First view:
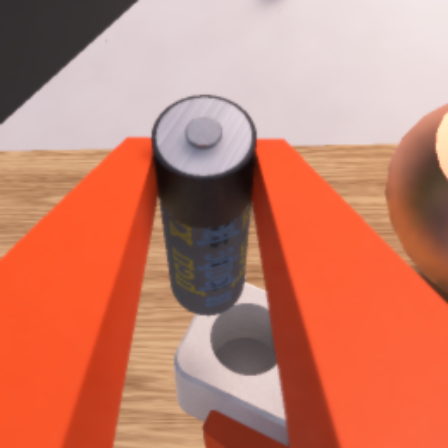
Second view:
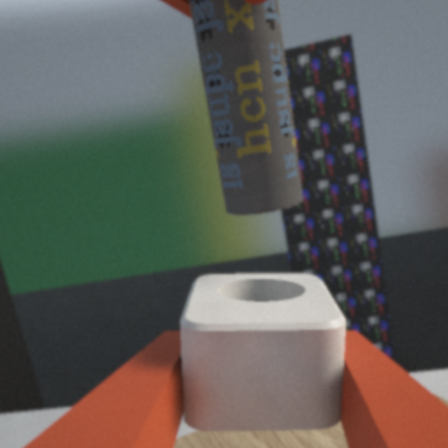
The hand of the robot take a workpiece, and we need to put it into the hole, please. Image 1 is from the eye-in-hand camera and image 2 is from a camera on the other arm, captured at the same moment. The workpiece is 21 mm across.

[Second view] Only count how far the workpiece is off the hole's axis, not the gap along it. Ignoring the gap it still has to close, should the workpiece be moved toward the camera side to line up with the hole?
Yes
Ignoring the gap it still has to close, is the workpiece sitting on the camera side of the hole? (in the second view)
No
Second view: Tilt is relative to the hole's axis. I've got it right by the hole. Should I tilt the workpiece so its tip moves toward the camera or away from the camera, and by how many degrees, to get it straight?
Tip toward the camera, 4°
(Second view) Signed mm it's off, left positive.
-1 mm
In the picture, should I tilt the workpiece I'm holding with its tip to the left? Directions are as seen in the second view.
Yes
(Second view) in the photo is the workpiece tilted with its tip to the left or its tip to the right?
right
